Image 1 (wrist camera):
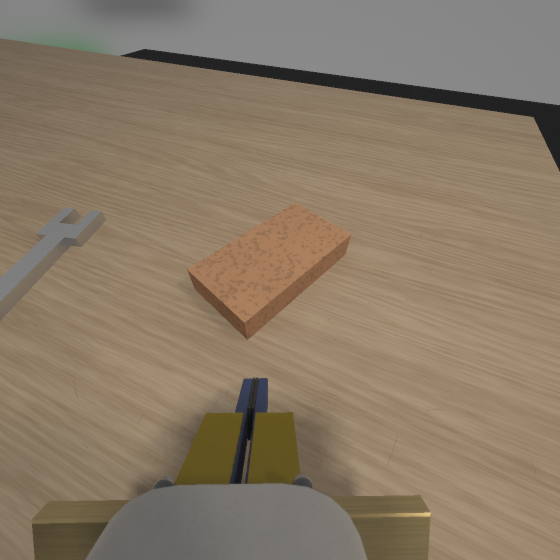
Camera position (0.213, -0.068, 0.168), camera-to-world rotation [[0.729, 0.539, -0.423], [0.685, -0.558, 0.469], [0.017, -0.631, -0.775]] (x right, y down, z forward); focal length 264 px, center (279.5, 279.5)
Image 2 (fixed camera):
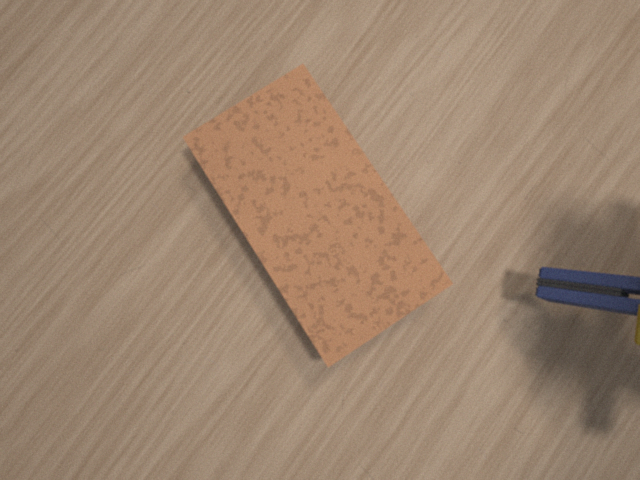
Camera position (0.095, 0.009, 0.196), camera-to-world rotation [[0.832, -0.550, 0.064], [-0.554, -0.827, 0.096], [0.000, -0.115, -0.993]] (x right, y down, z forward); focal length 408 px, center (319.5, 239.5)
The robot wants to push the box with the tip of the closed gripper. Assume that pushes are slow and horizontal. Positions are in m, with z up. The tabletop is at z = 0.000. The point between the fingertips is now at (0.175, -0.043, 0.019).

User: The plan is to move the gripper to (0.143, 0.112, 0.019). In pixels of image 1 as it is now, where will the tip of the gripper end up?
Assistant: (360, 229)

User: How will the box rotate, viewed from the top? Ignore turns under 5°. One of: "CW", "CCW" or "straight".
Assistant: straight

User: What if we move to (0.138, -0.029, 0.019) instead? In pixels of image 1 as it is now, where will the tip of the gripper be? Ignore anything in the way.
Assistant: (231, 330)

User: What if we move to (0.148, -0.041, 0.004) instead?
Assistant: (229, 364)

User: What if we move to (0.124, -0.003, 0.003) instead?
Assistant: (248, 306)
